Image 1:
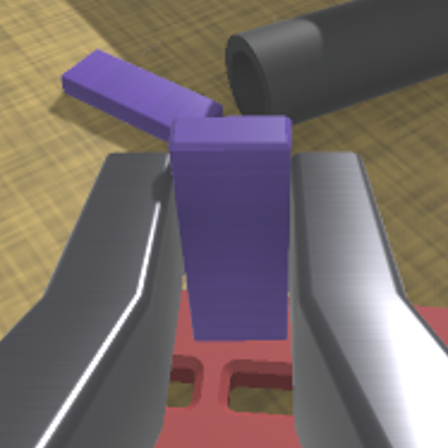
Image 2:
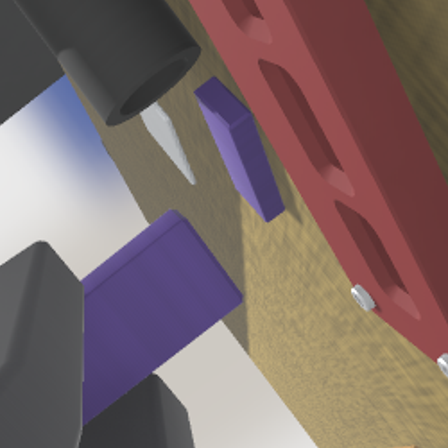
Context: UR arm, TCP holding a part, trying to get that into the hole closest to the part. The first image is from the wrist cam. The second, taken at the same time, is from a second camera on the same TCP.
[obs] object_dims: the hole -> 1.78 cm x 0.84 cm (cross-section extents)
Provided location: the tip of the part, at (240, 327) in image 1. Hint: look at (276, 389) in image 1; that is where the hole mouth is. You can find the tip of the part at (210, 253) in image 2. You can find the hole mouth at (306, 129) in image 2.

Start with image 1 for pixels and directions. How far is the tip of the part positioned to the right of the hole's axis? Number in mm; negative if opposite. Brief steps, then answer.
Tip at (240, 327), hole at (276, 389)
Gap along the axis ≈ 19.4 mm
Pushed straight in, it lands at (241, 386)
Its miss has a component of 34.8 px left
Scale that way ≈ 5.36 px/mm
Offset = 34.8 / 5.36 = 6.5 mm
Answer: -6.5
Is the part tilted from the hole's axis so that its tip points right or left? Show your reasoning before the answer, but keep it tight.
Tip at (240, 327)
30 mm back along its center line: (234, 208)
If it were straight, that would be at (240, 207)
The difference has a component of 5.6 px left
At about 7.02 px/mm, that's 5.6 / 7.02 = 0.8 mm
Its rear end leans asin(0.8 / 30) = 2° that way, so its tip points right
Answer: Right
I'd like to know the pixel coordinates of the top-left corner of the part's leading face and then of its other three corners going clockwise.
(199, 315), (282, 314), (283, 339), (197, 339)
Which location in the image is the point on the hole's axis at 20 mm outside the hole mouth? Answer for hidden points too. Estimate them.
(279, 328)
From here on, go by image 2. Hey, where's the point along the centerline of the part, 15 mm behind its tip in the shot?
(125, 320)
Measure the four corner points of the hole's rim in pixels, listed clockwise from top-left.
(262, 67), (290, 79), (349, 189), (319, 171)
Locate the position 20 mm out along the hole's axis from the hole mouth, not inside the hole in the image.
(183, 221)
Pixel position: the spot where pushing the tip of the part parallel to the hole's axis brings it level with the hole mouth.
(326, 166)
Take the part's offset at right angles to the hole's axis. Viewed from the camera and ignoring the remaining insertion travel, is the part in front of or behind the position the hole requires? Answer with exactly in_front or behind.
behind
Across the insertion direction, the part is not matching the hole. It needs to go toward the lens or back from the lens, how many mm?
Toward the lens, 3.2 mm.
